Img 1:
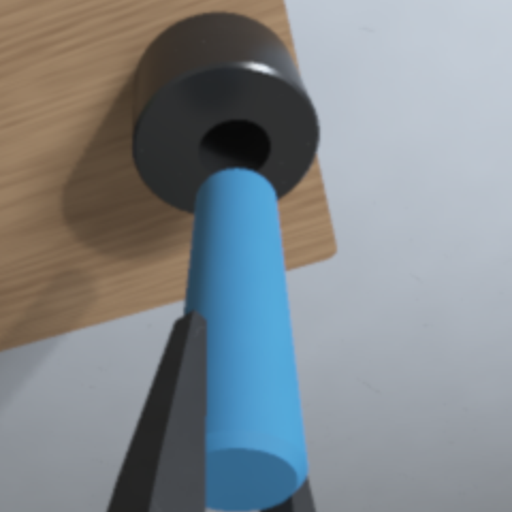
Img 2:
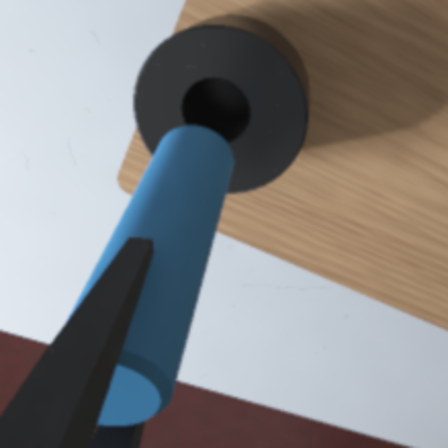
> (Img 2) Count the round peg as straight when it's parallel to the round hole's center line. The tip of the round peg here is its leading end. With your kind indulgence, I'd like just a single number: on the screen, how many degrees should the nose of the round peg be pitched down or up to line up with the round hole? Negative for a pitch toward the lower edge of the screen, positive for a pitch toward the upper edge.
-11°
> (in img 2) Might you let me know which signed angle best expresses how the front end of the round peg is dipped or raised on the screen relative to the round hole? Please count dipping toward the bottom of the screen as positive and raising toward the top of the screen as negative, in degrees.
-11°
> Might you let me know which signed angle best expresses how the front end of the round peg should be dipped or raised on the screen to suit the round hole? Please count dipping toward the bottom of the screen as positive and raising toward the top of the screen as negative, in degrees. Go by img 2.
+11°
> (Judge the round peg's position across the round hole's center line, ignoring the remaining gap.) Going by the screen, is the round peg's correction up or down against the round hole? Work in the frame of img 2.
The correction is up on the screen.
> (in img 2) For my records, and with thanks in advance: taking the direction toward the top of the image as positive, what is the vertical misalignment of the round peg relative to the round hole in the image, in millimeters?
-6.6 mm
